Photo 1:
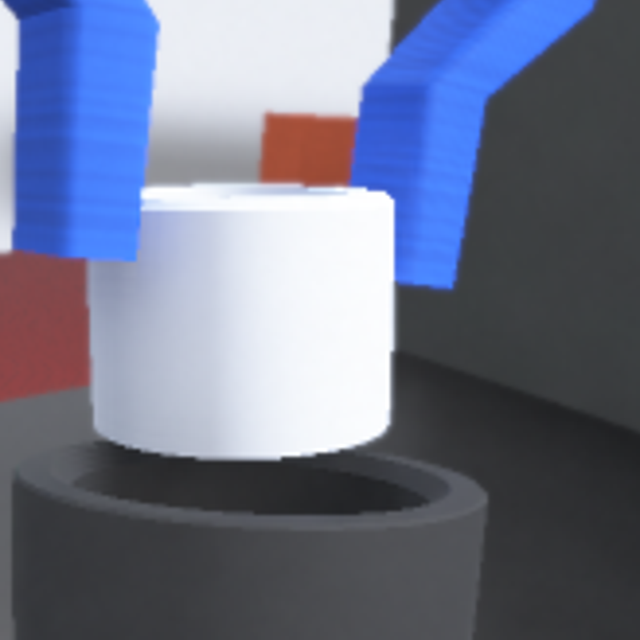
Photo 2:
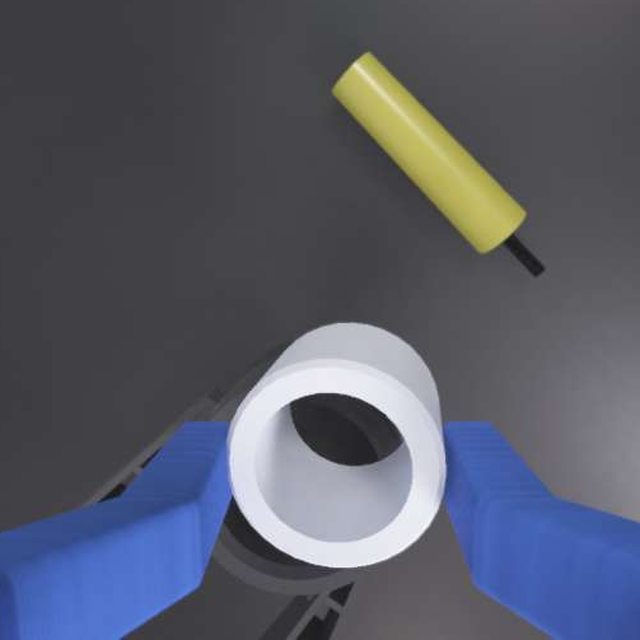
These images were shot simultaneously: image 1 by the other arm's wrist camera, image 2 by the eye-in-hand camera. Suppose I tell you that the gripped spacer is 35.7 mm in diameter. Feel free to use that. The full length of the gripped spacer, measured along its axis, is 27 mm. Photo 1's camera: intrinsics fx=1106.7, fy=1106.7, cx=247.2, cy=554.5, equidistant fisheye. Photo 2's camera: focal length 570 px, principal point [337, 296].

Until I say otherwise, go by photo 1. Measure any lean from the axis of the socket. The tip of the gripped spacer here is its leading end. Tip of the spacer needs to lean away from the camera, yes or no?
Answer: No

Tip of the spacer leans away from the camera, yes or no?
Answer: Yes

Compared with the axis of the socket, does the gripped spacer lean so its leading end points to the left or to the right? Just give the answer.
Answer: right

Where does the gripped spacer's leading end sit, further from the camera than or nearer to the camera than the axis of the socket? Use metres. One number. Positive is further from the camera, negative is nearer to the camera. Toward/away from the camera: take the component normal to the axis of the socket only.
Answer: +0.022

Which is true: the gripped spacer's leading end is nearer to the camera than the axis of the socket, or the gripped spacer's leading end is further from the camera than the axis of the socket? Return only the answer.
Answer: further

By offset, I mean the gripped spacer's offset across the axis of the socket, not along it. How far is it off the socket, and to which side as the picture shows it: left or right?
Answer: 1 mm to the left

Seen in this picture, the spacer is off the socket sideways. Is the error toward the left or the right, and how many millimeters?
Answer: Toward the left, 1 mm

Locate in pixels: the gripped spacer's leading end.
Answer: [240, 416]

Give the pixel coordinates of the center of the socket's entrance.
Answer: [250, 472]

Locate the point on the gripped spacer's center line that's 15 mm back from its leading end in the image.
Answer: [240, 294]

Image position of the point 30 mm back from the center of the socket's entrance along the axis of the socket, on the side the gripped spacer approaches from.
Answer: [266, 176]

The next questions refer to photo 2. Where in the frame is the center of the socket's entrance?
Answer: [297, 489]

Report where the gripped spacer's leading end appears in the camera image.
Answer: [350, 408]

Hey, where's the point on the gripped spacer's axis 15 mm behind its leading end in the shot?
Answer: [341, 438]

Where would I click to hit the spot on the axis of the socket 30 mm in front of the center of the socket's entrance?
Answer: [281, 569]

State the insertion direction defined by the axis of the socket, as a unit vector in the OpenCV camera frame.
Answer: [0.02, -0.09, 1.00]

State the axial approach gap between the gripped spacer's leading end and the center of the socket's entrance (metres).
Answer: 0.003

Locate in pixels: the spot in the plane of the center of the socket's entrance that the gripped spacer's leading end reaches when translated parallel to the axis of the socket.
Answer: [350, 404]

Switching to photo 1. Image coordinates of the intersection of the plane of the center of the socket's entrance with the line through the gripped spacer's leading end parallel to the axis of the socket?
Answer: [239, 440]

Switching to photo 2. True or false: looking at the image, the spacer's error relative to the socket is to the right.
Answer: True

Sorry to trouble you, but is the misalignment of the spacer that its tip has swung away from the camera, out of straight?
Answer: No

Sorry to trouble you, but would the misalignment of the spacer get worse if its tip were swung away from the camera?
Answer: No
